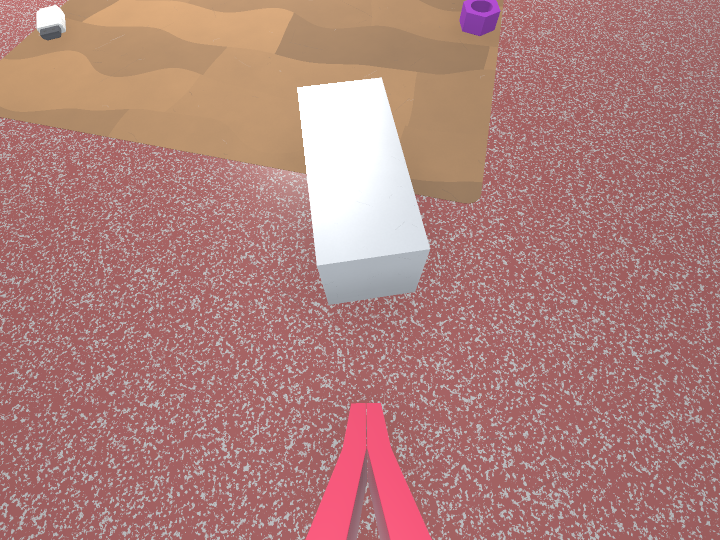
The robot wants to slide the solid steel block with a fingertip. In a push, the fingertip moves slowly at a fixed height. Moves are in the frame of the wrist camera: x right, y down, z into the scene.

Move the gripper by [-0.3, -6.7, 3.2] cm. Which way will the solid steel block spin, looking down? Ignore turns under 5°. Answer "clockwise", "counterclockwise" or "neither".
neither
